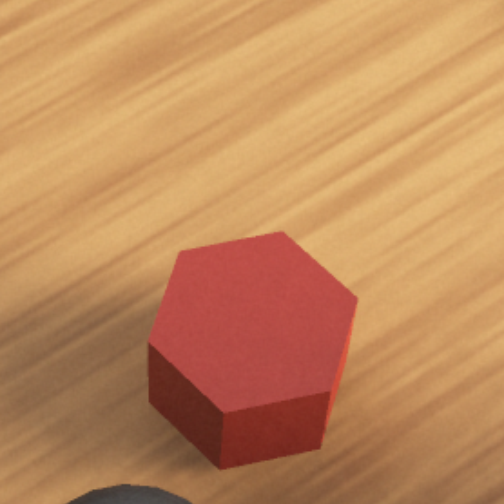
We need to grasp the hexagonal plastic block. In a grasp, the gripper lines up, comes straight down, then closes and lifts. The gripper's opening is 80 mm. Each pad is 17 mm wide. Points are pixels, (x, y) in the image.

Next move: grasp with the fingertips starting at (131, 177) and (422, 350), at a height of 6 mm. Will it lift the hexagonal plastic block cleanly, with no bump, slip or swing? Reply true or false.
false
